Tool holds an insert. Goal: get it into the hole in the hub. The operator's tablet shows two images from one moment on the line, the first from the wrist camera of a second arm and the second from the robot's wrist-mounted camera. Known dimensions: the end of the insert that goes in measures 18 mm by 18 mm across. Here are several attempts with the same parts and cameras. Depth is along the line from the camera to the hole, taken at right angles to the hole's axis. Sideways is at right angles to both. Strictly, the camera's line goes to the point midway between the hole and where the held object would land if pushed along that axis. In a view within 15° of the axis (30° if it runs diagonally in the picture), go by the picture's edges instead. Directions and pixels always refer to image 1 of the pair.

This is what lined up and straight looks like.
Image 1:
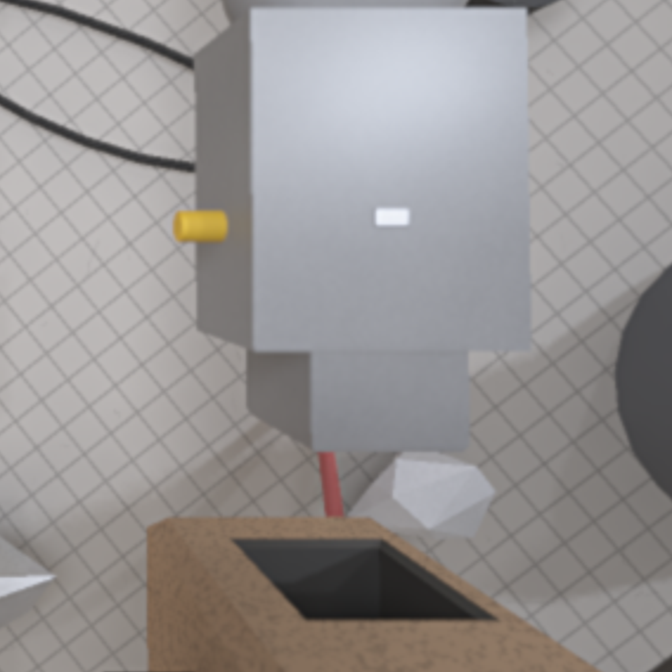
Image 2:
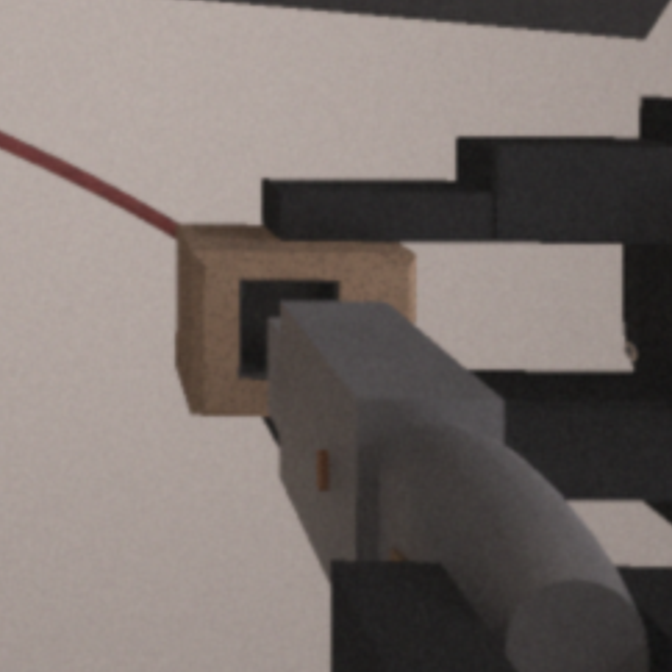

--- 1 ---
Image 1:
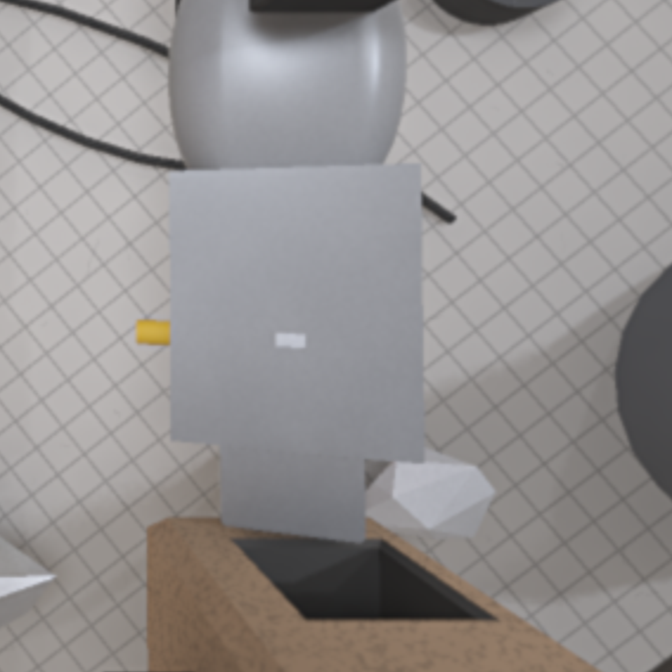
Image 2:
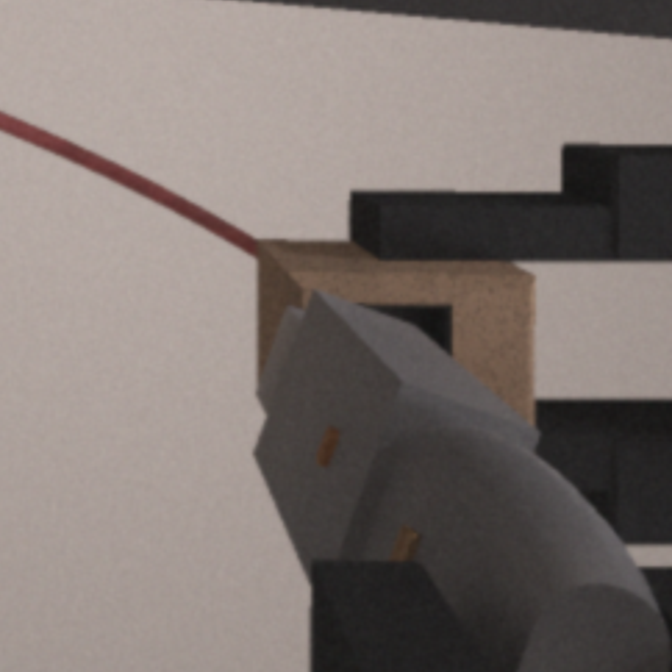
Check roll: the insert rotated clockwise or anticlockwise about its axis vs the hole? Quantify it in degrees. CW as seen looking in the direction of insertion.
20° clockwise
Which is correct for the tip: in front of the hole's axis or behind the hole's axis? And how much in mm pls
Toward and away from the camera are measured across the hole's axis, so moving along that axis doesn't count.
14 mm behind
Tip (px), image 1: (284, 511)

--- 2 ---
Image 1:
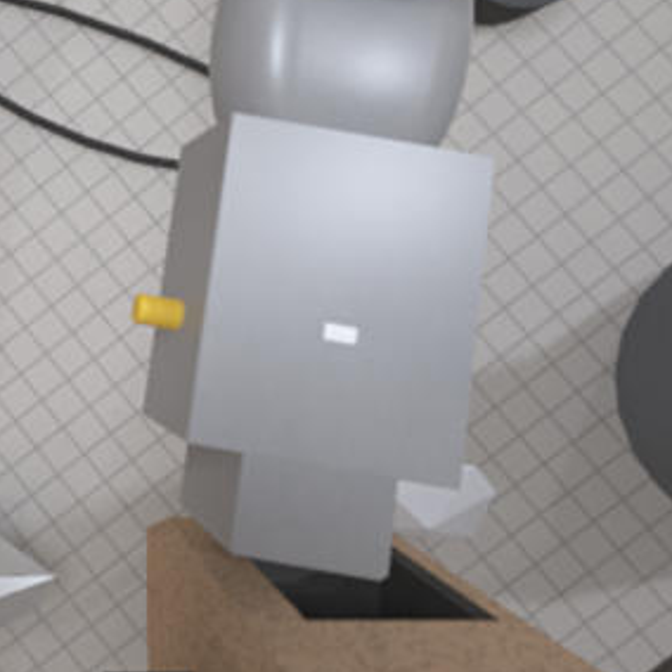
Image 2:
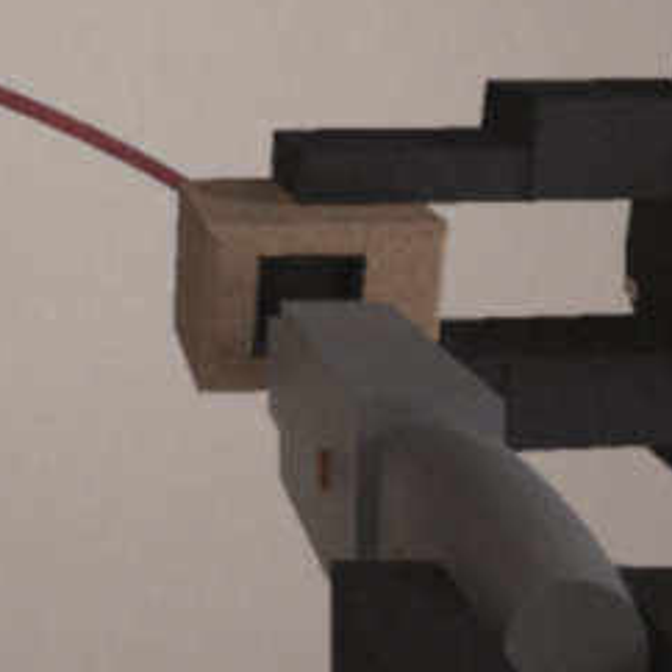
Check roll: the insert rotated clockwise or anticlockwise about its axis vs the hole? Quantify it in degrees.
0°
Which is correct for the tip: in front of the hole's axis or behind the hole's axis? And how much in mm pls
4 mm in front
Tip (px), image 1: (271, 540)

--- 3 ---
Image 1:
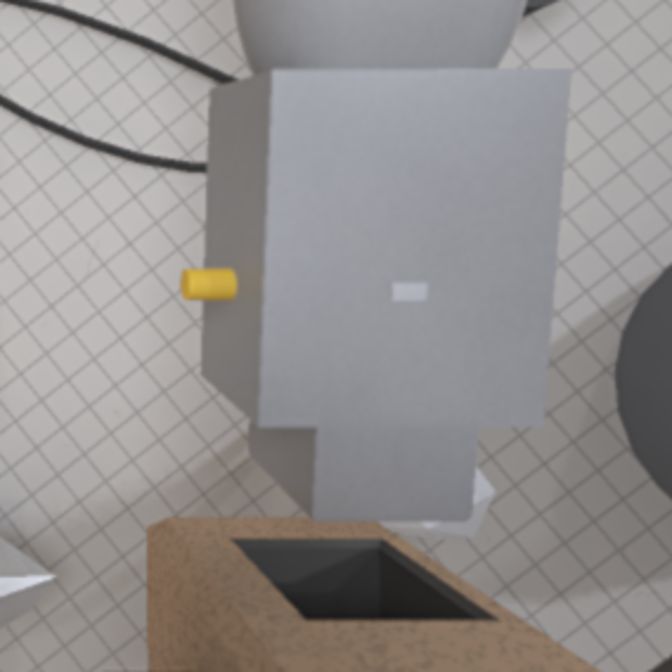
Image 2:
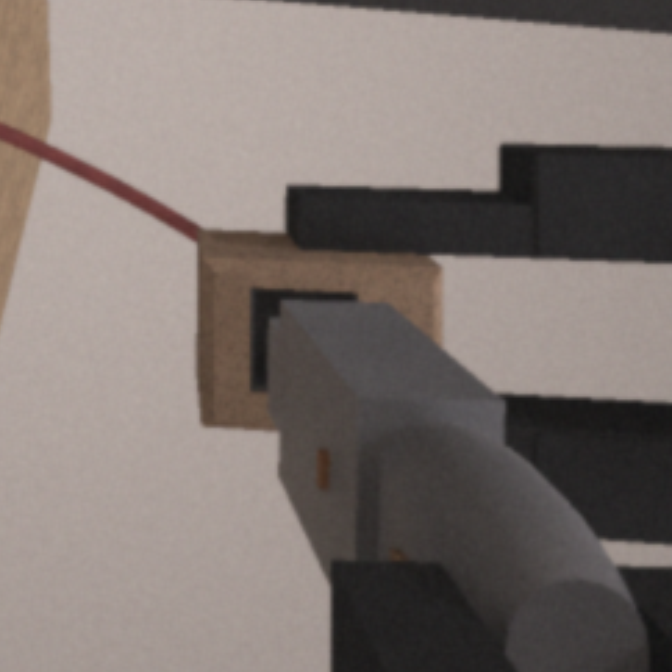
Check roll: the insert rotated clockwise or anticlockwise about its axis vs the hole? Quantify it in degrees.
1° clockwise
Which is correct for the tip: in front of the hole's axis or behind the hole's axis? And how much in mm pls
0 mm
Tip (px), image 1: (348, 487)

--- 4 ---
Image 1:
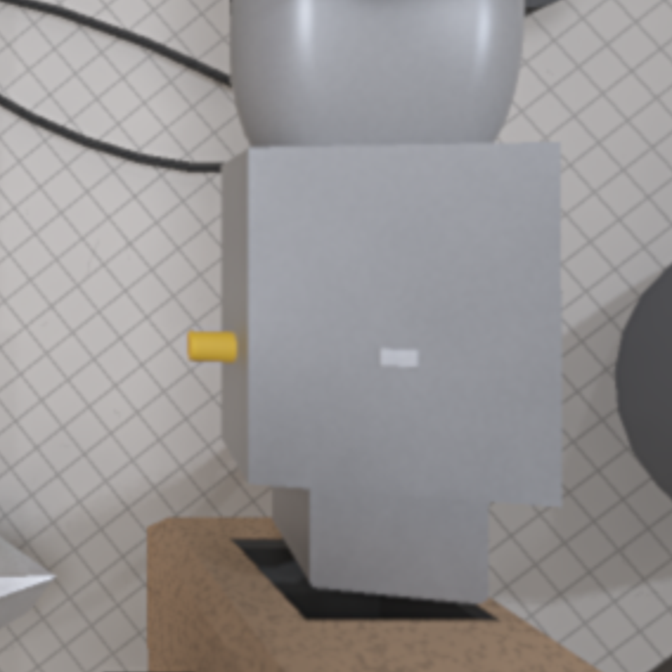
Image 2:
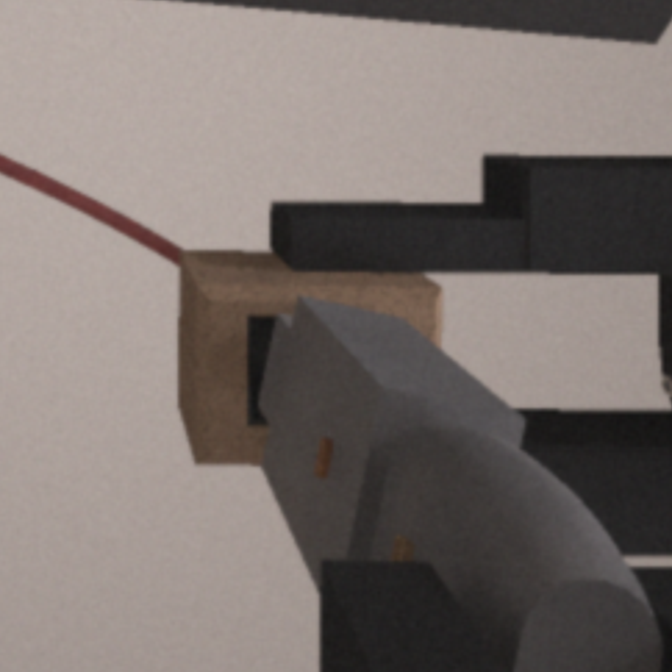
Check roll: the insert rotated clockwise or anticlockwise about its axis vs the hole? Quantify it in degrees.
12° clockwise
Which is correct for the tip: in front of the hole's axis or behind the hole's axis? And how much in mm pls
0 mm
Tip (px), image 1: (367, 561)

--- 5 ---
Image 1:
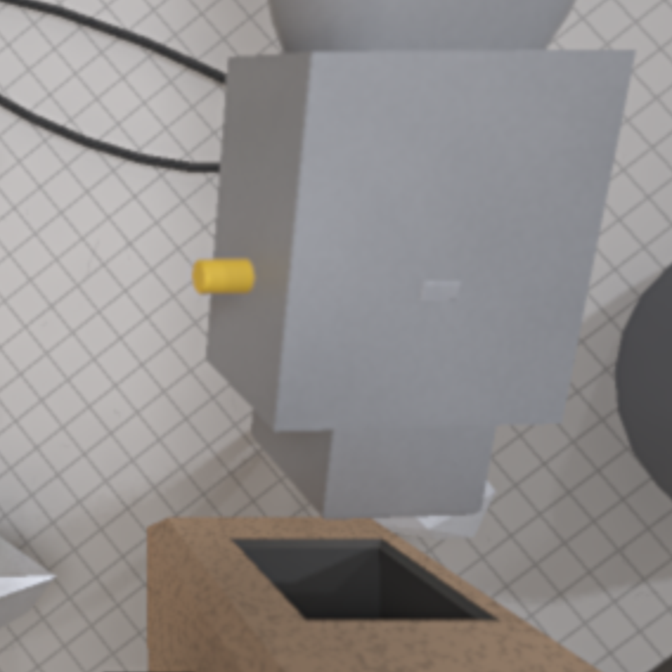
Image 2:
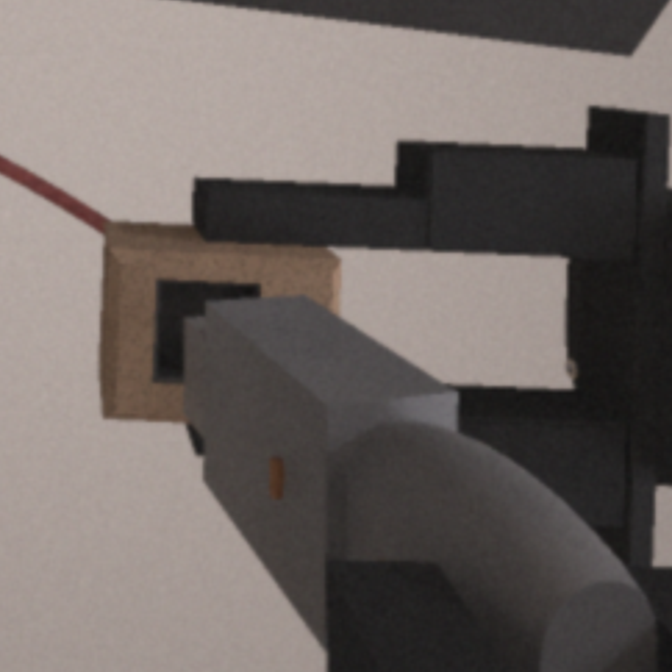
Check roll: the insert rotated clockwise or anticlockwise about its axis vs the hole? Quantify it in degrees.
2° anticlockwise
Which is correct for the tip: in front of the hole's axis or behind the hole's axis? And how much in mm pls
2 mm in front
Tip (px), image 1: (353, 474)
